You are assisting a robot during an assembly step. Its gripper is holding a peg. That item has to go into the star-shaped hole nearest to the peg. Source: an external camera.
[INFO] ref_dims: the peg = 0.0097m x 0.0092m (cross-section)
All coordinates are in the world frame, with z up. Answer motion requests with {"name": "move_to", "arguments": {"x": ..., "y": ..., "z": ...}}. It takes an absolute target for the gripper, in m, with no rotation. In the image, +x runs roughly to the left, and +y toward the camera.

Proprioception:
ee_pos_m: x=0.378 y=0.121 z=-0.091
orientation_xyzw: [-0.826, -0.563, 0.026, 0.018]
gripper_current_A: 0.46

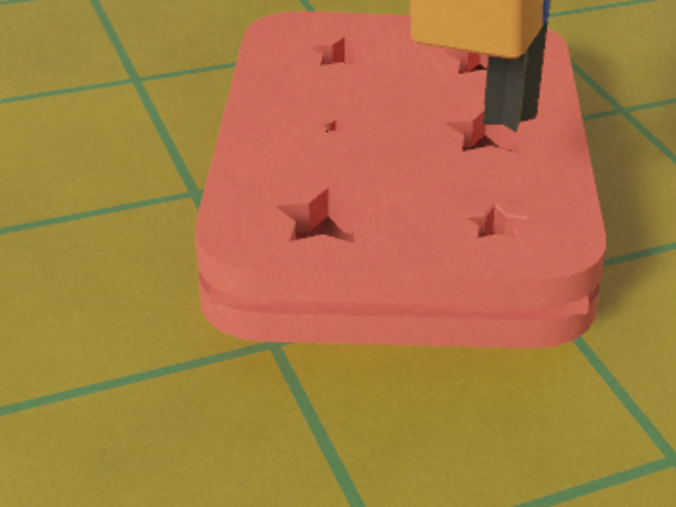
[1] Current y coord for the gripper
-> 0.121
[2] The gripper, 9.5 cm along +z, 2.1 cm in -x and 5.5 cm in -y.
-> {"name": "move_to", "arguments": {"x": 0.357, "y": 0.066, "z": 0.004}}
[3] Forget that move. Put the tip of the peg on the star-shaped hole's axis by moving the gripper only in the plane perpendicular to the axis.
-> {"name": "move_to", "arguments": {"x": 0.379, "y": 0.125, "z": -0.091}}
